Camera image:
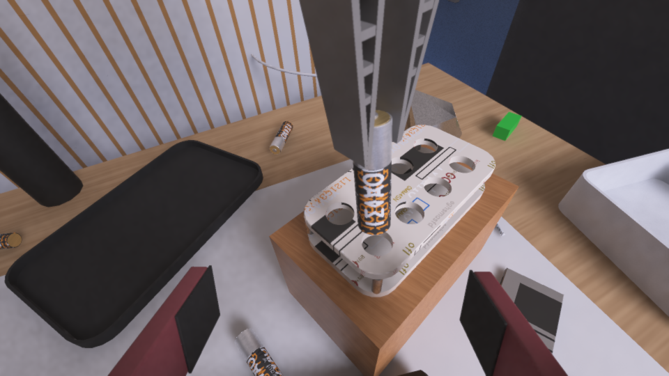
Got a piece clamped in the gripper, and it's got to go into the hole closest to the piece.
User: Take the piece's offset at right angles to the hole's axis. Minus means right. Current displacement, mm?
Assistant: 2.2 mm
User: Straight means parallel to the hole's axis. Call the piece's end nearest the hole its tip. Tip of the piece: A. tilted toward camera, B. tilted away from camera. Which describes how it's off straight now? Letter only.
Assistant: A
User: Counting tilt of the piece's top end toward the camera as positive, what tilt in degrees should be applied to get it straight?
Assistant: 9°
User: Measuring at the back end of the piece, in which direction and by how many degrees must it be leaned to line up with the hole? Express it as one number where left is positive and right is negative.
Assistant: -5°
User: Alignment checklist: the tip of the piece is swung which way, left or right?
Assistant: right
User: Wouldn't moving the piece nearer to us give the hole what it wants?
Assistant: No
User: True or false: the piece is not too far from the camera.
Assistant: True
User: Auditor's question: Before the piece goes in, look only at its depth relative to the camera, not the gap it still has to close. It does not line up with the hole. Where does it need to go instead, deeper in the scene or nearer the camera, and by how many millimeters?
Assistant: Deeper in the scene, 3.4 mm
